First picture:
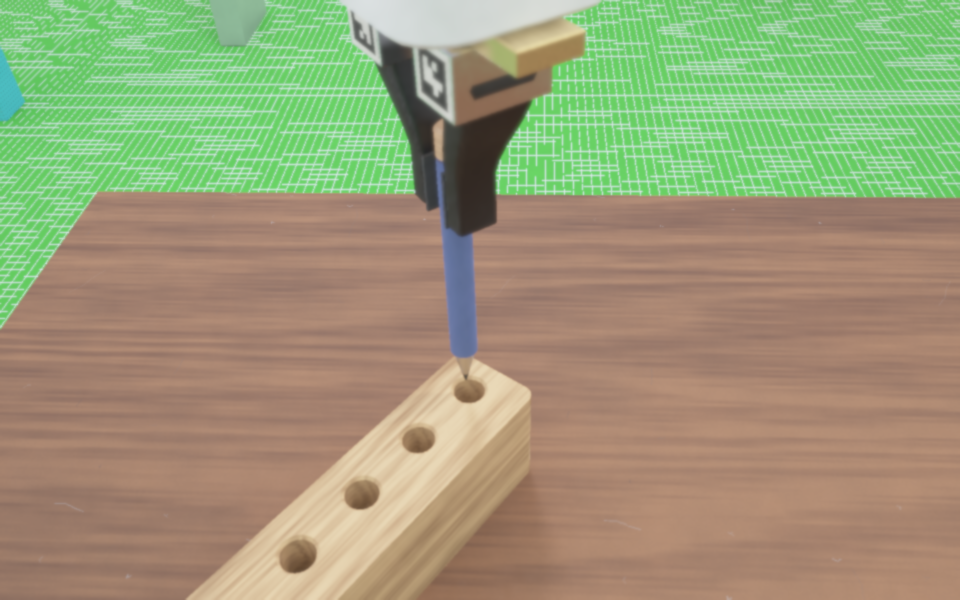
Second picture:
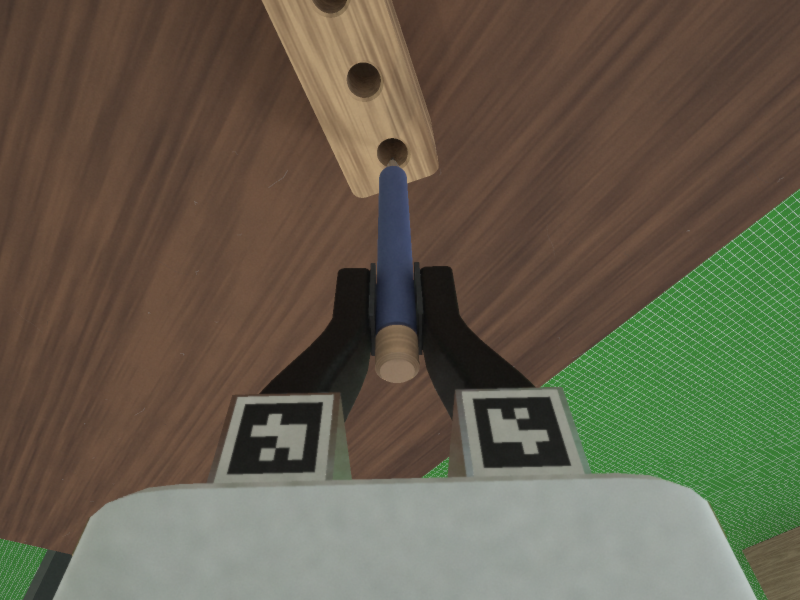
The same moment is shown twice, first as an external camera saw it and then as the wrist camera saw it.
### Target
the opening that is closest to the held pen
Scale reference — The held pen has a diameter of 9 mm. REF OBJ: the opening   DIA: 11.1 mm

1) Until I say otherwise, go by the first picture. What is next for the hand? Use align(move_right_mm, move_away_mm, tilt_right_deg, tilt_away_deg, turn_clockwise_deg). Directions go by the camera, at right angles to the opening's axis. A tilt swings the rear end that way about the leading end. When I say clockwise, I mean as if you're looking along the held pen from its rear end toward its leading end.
align(0.9, 0.5, 0, 0, 0)
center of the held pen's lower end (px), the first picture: x=465, y=379
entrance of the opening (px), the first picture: x=469, y=389
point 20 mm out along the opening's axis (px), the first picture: x=466, y=348
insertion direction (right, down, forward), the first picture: [0.03, 0.74, 0.67]
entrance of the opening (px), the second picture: x=392, y=154
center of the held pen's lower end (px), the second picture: x=392, y=158
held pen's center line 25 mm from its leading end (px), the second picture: x=393, y=193
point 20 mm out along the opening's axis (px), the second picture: x=392, y=180
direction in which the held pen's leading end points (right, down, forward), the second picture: [-0.02, -0.64, 0.77]
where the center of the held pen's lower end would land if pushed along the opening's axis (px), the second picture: x=392, y=151
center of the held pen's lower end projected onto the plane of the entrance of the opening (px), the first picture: x=466, y=390

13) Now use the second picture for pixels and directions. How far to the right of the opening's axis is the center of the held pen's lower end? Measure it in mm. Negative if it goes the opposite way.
0

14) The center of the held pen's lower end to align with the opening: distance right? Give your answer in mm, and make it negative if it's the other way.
0
